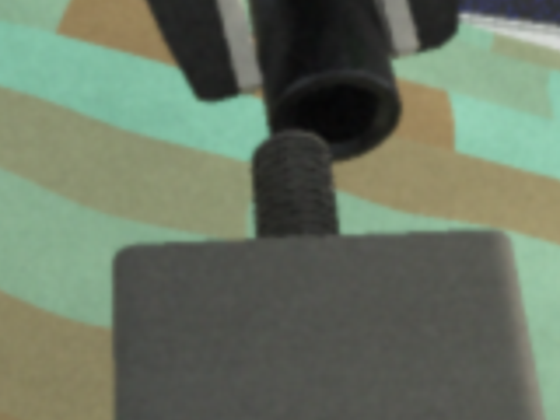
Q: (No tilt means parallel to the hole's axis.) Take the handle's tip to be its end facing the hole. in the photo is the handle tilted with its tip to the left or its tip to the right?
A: right
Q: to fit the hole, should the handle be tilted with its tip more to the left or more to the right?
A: left
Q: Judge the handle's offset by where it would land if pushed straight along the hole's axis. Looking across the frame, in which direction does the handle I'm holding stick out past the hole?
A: To the left.
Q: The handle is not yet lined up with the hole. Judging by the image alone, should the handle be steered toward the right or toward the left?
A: Toward the right
